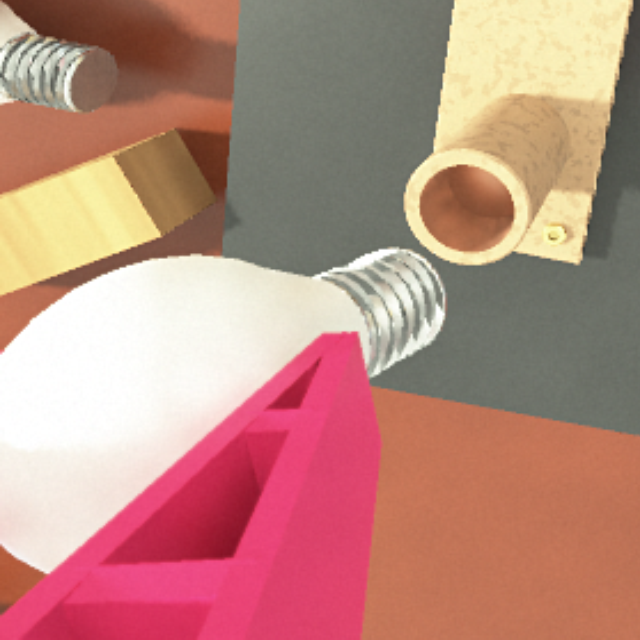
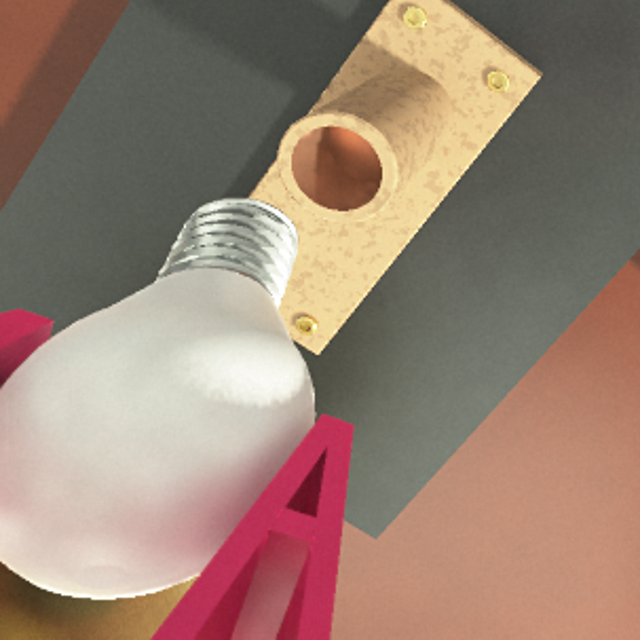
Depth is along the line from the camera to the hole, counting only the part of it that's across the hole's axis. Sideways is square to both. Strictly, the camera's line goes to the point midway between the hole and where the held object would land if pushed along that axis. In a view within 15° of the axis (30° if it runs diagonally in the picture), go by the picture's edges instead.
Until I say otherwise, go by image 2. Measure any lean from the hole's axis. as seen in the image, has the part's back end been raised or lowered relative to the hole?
it's been lowered.
